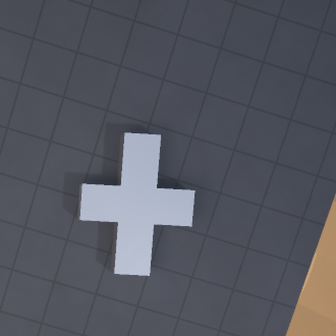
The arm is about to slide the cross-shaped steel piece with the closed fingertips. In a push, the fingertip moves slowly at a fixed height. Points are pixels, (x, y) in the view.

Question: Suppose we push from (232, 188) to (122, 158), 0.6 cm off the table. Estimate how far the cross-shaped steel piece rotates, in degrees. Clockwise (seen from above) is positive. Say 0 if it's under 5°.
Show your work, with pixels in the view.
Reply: In the view, it goes mostly left.
The center of mass is at (135, 205).
The push's line passes above the center of mass.
Pushing left, above the center of mass, turns it counterclockwise.
Answer: -31
